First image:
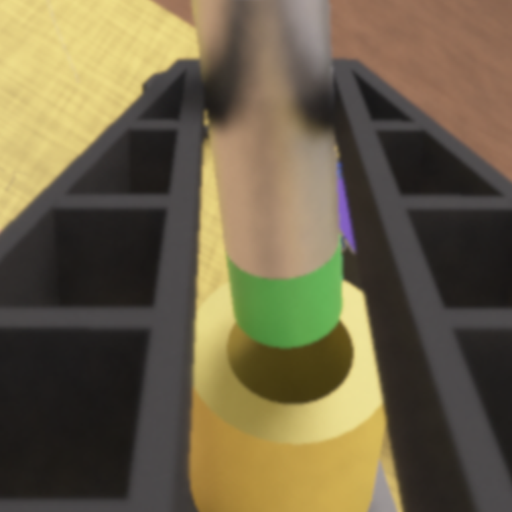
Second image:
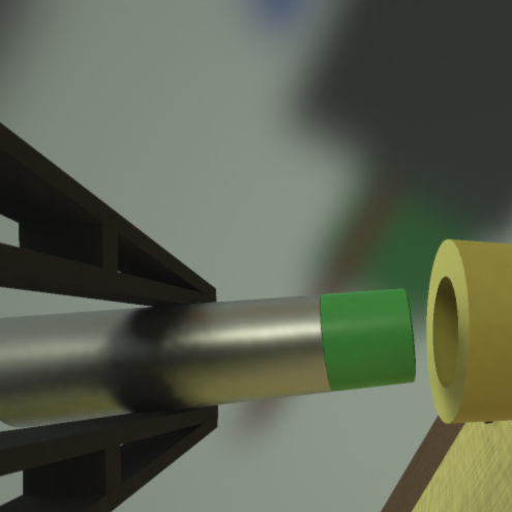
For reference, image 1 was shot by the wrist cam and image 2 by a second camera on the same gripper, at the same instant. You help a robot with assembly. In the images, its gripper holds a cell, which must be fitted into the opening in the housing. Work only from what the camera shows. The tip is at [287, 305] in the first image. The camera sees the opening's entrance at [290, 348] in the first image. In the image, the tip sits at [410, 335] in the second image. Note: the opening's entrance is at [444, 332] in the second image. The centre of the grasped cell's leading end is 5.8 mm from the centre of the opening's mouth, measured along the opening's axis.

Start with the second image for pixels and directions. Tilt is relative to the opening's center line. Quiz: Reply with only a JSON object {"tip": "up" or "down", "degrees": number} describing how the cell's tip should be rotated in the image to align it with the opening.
{"tip": "down", "degrees": 6}
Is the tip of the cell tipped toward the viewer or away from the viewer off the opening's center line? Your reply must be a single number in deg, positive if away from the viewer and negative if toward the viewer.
-5
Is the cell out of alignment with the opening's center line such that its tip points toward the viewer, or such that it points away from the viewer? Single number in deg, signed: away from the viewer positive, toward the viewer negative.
-5
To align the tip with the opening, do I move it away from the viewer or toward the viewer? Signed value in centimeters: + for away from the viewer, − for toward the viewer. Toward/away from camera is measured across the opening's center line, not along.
-0.4
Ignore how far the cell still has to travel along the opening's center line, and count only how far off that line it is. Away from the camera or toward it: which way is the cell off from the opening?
away
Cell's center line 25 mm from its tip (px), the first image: [277, 190]
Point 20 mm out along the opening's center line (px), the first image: [295, 270]
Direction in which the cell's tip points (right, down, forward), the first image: [0.09, 0.82, 0.57]
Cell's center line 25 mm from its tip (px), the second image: [273, 348]
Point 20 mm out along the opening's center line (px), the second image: [334, 331]
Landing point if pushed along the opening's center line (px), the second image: [439, 335]
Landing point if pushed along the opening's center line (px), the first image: [286, 326]
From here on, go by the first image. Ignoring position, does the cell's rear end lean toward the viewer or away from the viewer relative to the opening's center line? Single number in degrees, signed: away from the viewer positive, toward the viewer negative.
5
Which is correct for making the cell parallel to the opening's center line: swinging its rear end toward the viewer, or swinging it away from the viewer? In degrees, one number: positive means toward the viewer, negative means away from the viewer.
5
